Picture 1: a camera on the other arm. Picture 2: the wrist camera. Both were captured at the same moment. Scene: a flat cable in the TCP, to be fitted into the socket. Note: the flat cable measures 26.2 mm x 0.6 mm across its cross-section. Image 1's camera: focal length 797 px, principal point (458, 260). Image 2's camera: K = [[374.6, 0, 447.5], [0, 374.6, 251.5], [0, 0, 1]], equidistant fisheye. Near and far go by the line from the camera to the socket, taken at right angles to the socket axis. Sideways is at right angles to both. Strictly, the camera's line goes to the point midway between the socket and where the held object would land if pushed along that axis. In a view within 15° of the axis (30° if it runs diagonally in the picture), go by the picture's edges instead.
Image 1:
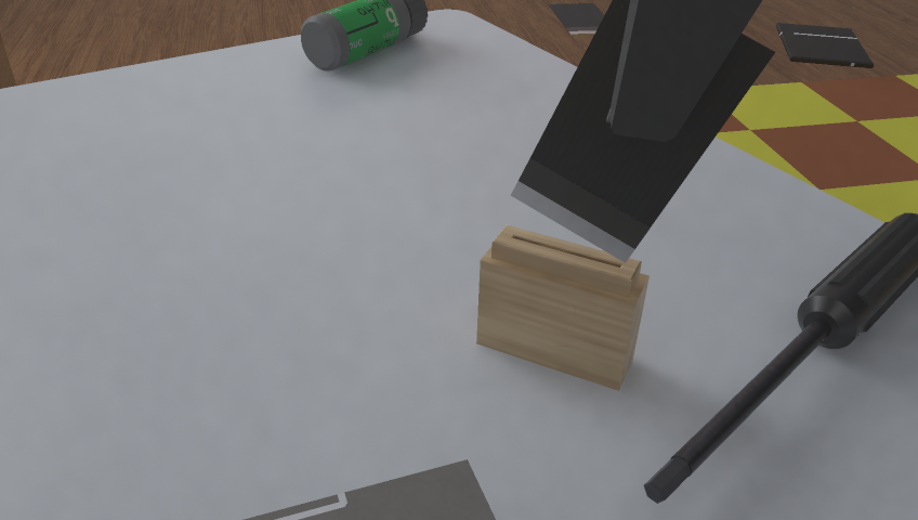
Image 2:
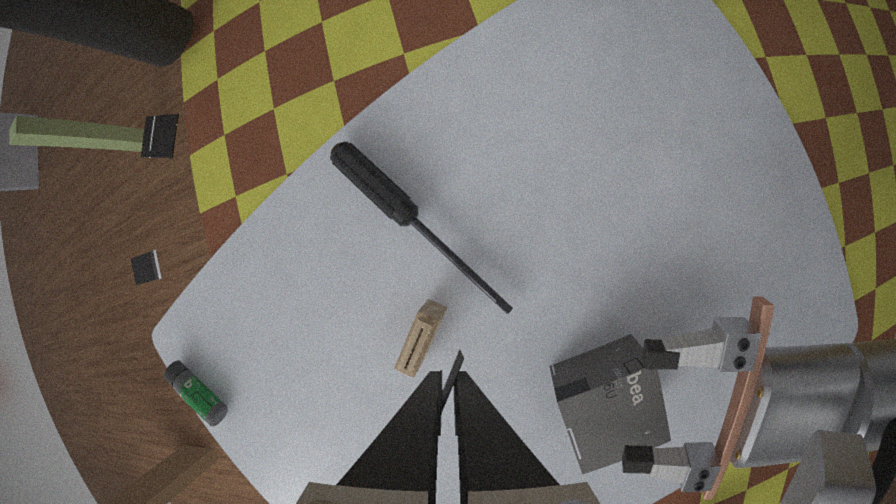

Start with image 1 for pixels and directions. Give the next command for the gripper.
Tilt the flat cable's tail end 20 degrees to the left and 7 degrees away from the viewer, pivoting on its tip. Roll it 3 degrees clockwise, as seen from its tail end. Shift the flat cable 23.1 mm away from the viewer. Then guide it straight in.
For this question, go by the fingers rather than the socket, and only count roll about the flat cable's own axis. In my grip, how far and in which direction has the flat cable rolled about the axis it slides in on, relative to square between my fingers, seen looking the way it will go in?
22° clockwise
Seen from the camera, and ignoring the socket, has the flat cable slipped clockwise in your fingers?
Yes
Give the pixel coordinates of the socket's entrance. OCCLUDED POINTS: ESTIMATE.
(566, 250)
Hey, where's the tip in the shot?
(567, 228)
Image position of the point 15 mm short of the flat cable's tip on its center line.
(602, 172)
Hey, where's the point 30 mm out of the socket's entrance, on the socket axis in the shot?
(579, 134)
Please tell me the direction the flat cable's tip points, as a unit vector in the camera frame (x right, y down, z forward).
[-0.33, 0.66, 0.67]
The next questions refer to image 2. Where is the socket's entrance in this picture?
(413, 349)
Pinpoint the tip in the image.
(449, 374)
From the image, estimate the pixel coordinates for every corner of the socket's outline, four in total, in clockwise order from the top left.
(421, 327), (423, 328), (406, 369), (404, 368)
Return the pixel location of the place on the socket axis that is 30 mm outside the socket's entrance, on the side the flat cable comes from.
(397, 372)
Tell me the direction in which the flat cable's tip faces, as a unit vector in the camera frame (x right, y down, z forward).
[0.00, 0.19, 0.98]
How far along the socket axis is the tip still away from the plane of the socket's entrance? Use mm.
20.7 mm
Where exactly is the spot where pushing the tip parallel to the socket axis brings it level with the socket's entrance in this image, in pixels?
(455, 357)
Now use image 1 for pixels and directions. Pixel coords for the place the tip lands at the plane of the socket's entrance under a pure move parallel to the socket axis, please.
(558, 310)
